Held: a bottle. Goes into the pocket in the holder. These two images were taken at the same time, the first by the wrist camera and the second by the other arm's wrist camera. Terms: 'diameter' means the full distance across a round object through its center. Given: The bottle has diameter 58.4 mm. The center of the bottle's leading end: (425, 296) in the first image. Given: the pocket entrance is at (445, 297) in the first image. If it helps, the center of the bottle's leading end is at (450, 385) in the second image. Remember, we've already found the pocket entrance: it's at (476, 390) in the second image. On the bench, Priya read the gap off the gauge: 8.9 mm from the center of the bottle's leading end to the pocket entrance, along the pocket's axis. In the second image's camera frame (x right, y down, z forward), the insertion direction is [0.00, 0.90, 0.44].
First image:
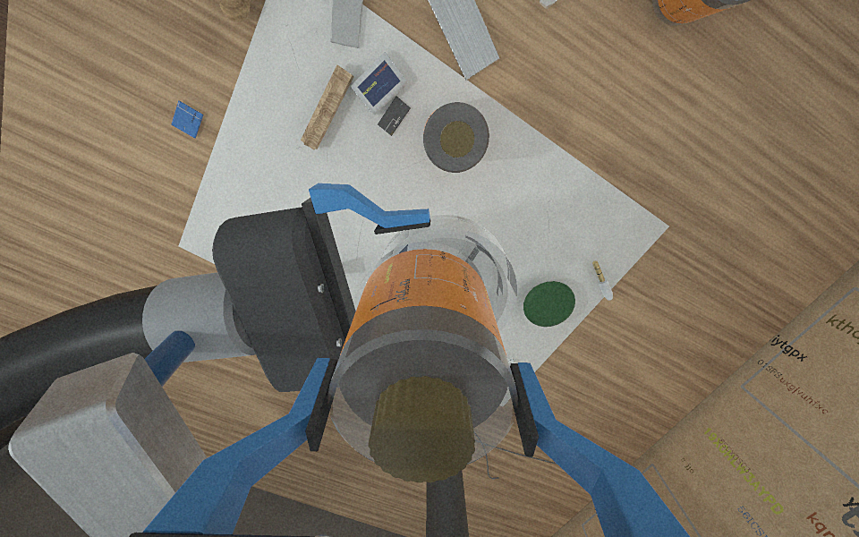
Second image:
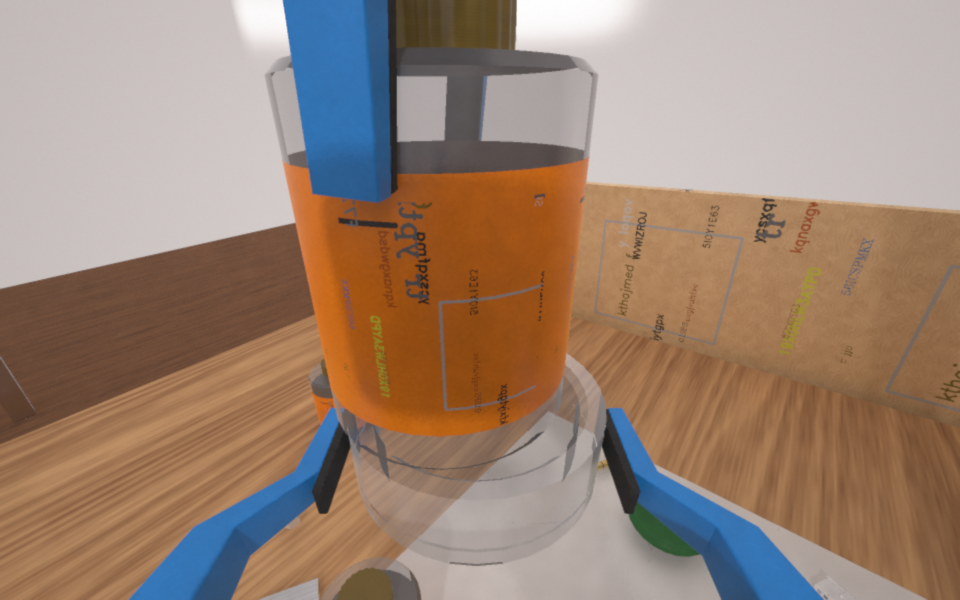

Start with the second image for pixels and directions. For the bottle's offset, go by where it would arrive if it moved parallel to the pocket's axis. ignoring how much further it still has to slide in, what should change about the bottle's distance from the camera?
make it farther
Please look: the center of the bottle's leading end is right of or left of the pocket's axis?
Left
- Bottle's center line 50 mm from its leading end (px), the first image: (423, 363)
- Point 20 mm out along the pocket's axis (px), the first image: (447, 317)
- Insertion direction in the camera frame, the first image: [-0.01, -0.43, 0.90]
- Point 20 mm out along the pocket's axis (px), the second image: (476, 332)
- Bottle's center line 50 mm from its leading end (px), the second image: (441, 195)
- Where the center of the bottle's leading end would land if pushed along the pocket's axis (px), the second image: (451, 411)
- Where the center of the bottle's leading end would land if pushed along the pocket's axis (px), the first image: (425, 288)
